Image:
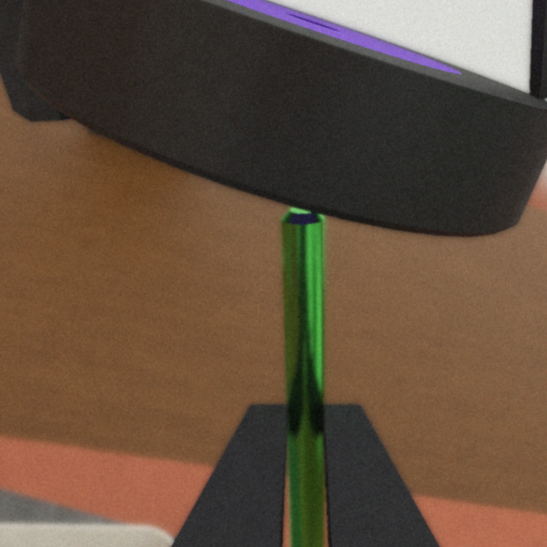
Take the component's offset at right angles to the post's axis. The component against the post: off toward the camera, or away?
toward the camera
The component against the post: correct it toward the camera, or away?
away
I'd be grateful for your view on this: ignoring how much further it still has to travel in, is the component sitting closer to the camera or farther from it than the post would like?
closer
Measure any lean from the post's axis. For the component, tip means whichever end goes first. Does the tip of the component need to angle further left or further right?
Further right
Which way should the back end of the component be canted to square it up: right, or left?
It should be canted left.
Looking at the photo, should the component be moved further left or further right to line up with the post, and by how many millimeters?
Further right, 2 mm
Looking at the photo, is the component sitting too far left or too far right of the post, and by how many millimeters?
Too far left, 2 mm
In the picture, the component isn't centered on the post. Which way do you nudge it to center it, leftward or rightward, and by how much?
Rightward, 2 mm
